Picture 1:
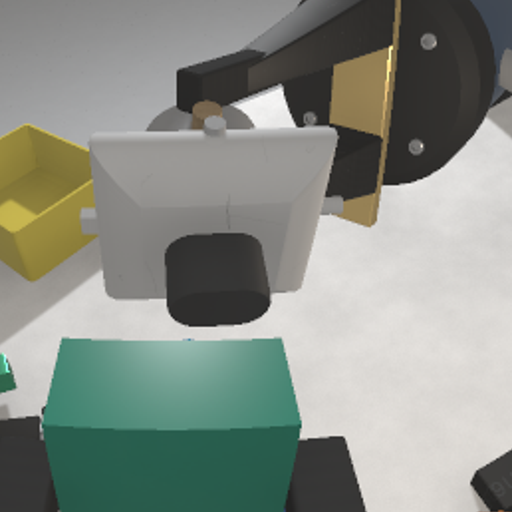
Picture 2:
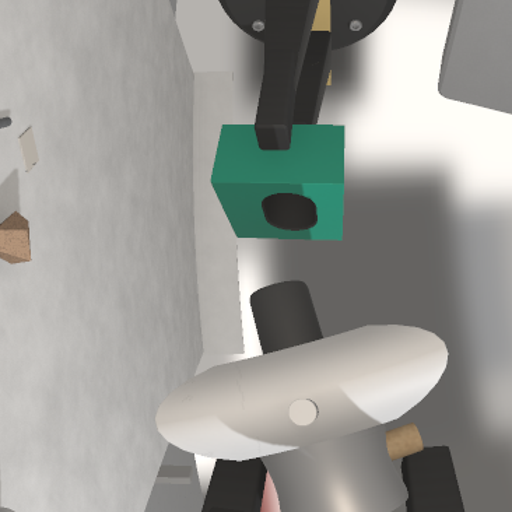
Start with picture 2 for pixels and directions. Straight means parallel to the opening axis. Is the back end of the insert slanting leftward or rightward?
It slants rightward.

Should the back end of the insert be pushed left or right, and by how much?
Left, 18°

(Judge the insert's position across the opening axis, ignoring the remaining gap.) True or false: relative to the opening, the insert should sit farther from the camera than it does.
True

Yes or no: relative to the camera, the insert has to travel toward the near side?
No

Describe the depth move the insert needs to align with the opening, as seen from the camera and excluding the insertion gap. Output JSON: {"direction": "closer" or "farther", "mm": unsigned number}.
{"direction": "farther", "mm": 7.6}

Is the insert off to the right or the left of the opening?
It's off to the left.

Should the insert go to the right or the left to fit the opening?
It should go to the right.

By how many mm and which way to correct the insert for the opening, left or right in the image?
0.9 mm right
